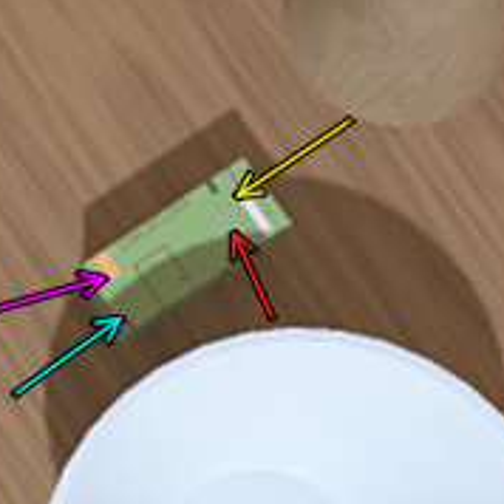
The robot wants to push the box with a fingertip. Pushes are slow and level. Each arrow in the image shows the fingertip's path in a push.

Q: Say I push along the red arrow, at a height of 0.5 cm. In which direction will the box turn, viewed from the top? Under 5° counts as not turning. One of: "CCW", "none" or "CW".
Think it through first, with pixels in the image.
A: The push goes from (272, 317) to (234, 233).
In the image, it goes mostly up.
The center of mass is at (181, 254). Projected to the push's height, it's at (177, 260).
The push's line passes right of the center of mass.
Pushing up, right of the center of mass, turns it counterclockwise.
Answer: CCW
